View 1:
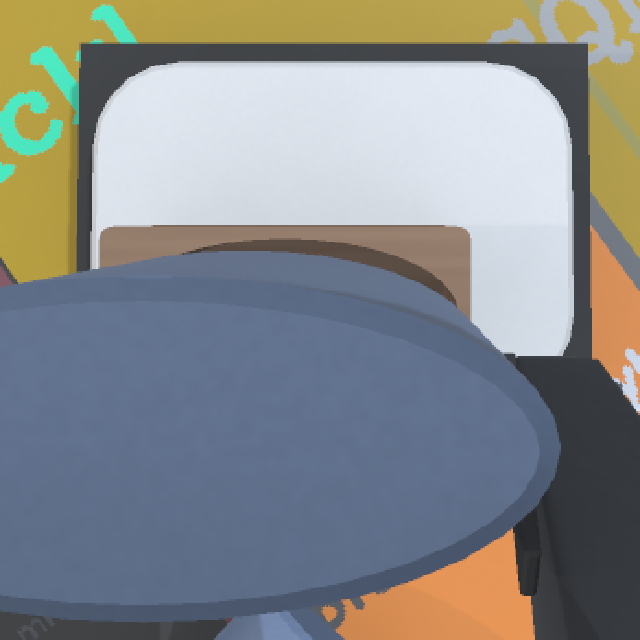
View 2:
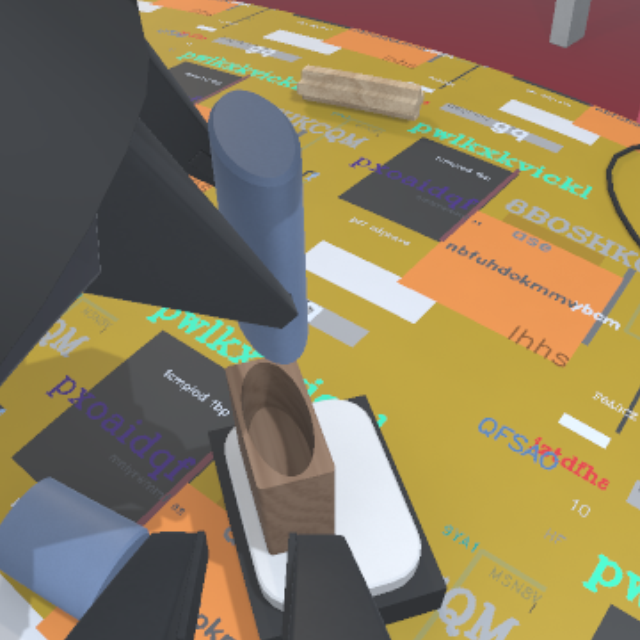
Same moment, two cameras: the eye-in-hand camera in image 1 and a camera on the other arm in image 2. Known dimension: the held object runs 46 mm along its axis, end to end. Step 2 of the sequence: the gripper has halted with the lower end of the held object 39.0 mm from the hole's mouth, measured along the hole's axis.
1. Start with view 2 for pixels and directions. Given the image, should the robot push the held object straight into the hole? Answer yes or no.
Yes. It's lined up and straight, so push it straight in.
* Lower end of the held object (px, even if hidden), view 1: (245, 345)
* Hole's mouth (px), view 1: (284, 315)
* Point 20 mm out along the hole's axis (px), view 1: (269, 331)
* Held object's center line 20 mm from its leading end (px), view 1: (214, 377)
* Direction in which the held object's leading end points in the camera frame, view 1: [0.00, 0.07, 1.00]
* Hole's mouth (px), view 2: (276, 415)
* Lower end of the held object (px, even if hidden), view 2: (267, 307)
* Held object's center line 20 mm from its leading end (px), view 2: (261, 237)
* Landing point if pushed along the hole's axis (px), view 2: (278, 414)
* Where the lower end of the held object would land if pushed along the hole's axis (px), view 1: (281, 310)
